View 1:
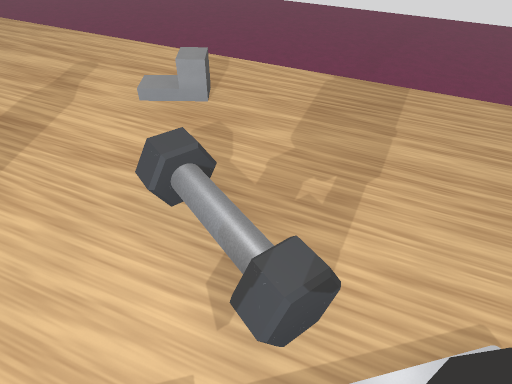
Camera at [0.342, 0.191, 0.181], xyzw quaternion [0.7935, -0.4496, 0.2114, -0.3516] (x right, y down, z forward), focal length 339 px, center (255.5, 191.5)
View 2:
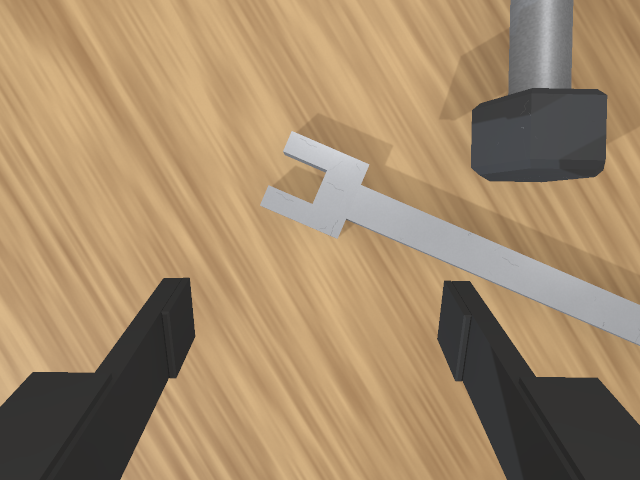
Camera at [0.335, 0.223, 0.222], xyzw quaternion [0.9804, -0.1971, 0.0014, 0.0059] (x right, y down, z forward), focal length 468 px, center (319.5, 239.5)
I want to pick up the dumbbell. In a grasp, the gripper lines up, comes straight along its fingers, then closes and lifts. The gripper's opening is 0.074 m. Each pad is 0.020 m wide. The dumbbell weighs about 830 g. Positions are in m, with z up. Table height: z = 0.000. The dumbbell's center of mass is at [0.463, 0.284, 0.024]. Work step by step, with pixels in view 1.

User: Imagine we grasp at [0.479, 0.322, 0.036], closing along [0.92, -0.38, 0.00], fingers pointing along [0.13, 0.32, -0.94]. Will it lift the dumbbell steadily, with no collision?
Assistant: Open fingertips: [137, 191] and [233, 152]
Their height above the table: 0.036 m
Way in: clear.
The fingers overlap it by 0.004 m from their tips.
They meet a corner or a slope.
That's too steep for friction to hold.
Answer: No
